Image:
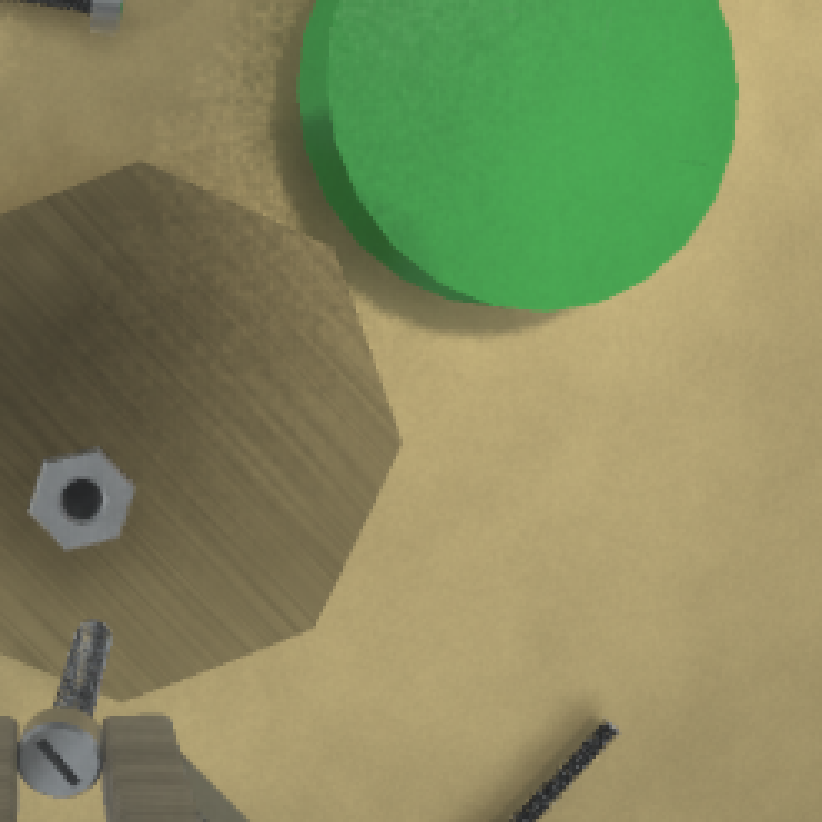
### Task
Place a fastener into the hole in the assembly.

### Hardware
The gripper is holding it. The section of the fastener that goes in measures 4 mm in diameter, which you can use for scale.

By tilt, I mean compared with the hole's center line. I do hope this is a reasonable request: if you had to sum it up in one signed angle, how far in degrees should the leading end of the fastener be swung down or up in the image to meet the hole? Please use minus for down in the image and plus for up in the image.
-4°
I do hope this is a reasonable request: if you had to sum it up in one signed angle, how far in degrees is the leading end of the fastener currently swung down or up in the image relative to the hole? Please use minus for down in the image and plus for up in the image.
+4°
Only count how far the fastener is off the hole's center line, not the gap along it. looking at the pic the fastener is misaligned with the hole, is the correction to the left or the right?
to the left
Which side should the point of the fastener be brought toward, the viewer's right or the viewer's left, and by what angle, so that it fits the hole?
The viewer's left, 8°
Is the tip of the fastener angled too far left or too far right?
Too far right
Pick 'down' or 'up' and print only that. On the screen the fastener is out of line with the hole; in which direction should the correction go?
up
